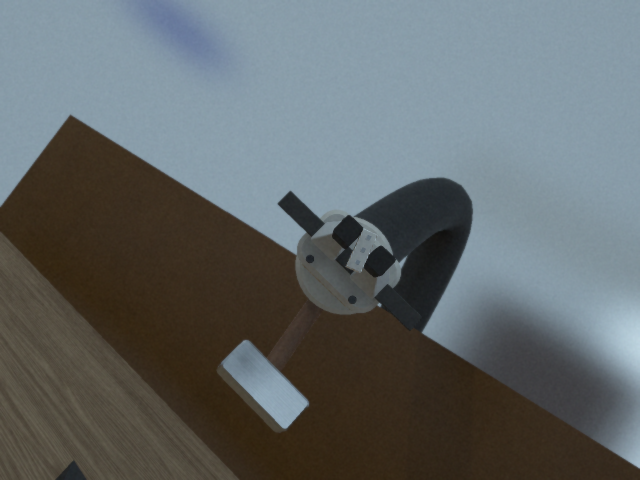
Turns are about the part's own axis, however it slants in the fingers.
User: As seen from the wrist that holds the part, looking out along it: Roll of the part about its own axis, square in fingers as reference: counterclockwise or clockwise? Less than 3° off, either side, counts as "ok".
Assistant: clockwise
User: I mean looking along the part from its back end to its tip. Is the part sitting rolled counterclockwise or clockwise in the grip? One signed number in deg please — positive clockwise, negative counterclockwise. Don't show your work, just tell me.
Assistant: 20
